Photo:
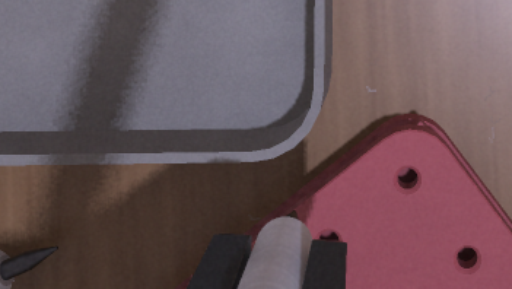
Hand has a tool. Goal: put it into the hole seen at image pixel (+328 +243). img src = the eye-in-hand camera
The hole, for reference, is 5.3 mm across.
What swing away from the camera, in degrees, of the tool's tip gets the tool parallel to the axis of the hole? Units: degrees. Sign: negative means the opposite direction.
-0.9
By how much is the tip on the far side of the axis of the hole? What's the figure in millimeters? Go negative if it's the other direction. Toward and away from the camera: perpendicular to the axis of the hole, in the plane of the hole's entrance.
-13.9
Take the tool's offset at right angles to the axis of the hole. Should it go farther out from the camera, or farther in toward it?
Farther out from the camera, 13.9 mm.
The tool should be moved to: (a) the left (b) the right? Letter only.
b
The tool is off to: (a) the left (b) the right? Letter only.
a
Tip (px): [294, 212]
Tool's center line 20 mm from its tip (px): [281, 256]
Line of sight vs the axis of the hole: 25.4°
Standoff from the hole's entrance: 19.6 mm
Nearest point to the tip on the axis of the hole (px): [318, 285]
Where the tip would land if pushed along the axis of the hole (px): [306, 178]
